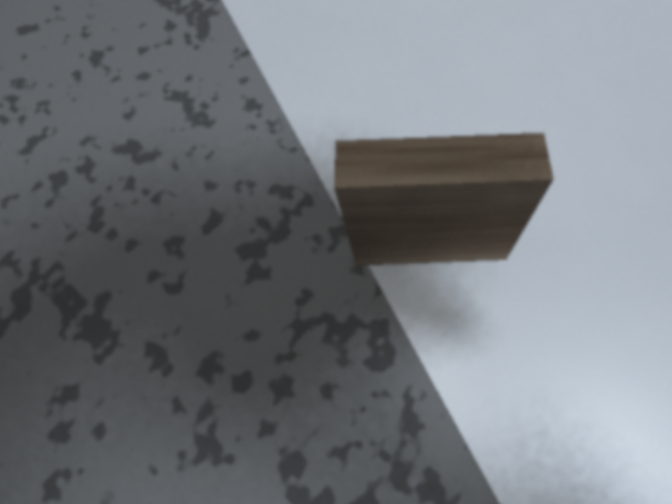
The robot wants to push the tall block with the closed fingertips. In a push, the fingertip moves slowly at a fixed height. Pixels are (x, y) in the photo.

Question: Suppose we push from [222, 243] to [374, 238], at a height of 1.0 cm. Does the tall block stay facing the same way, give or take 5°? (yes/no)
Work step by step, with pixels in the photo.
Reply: In the photo, it goes mostly right.
The center of mass is at [434, 210]. Projected to the push's height, it's at [431, 235].
The push's line passes through the center of mass.
Pushing right, through the center of mass, slides it with almost no turn.
Answer: yes
